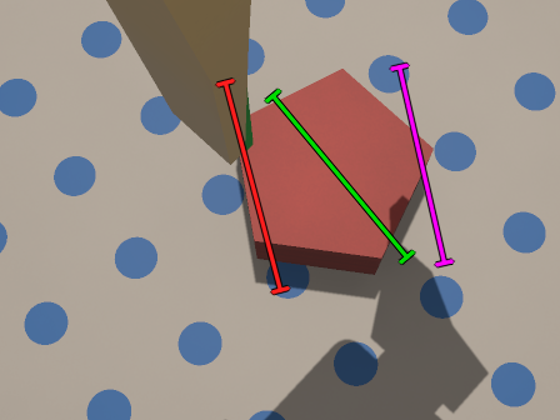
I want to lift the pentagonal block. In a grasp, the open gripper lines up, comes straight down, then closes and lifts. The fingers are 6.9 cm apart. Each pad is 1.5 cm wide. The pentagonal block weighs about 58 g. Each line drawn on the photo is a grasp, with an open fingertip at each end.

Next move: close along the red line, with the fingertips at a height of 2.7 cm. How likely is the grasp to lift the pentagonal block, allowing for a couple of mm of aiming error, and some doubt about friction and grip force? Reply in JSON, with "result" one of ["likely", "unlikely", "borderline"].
{"result": "unlikely"}
